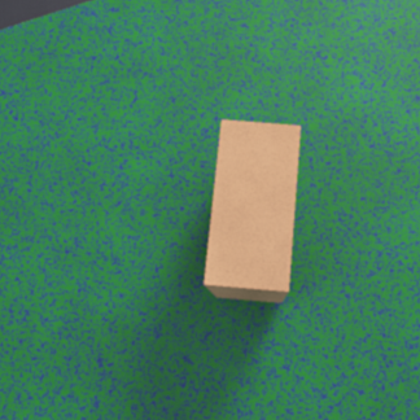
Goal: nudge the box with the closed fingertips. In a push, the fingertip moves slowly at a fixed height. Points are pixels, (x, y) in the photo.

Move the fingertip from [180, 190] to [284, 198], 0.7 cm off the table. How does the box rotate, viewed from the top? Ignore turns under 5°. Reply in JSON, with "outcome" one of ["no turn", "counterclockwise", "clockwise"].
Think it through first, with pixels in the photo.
In the photo, it goes mostly right.
The center of mass is at [254, 220]. Projected to the push's height, it's at [254, 230].
The push's line passes above the center of mass.
Pushing right, above the center of mass, turns it clockwise.
Answer: {"outcome": "clockwise"}
